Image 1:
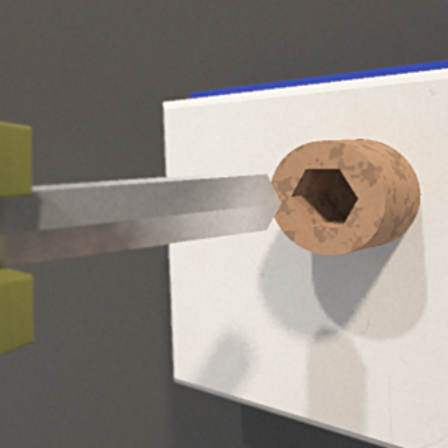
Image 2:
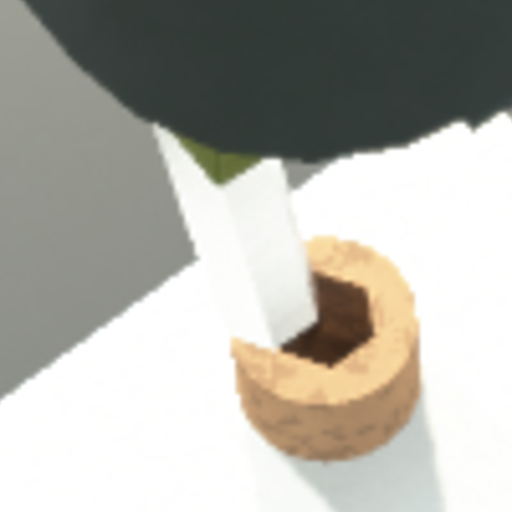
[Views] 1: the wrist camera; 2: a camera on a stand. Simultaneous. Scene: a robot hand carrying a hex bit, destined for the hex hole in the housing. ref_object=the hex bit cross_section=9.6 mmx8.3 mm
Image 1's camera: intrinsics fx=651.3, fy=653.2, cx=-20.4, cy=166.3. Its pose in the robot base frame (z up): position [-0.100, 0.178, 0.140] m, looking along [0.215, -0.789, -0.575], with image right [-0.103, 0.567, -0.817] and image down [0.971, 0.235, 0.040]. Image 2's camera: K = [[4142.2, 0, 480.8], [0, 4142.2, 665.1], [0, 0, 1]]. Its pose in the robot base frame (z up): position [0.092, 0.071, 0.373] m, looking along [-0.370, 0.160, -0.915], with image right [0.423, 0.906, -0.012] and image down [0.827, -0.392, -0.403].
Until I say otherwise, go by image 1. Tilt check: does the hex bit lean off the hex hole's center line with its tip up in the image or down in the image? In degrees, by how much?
Down, 1 degree
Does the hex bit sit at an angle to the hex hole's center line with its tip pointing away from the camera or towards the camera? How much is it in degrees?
Towards, 5 degrees
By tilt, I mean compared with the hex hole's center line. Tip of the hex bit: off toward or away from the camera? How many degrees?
Toward, 5°
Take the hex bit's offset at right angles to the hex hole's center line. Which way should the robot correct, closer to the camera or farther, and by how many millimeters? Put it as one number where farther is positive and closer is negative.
-5 mm
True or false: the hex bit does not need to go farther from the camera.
True
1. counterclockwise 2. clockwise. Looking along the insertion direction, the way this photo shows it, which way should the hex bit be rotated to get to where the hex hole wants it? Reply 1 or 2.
1
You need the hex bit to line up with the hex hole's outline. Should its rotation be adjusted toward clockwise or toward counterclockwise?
It should be adjusted toward counterclockwise.
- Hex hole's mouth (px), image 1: [323, 197]
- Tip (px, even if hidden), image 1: [255, 200]
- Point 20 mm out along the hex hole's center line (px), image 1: [246, 208]
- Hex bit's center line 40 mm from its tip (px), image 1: [36, 222]
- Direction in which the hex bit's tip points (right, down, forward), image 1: [0.87, -0.04, 0.49]
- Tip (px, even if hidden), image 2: [269, 304]
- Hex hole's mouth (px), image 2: [323, 319]
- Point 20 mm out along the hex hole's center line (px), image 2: [312, 208]
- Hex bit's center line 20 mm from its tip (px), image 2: [237, 203]
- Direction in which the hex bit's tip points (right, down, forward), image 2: [0.09, 0.34, 0.93]
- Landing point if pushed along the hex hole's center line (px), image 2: [275, 353]
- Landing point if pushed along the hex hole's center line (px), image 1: [288, 196]
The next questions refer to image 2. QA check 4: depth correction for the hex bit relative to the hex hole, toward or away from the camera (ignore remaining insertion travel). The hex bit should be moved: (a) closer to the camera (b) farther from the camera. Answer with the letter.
b
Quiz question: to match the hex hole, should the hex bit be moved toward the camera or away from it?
Away from it
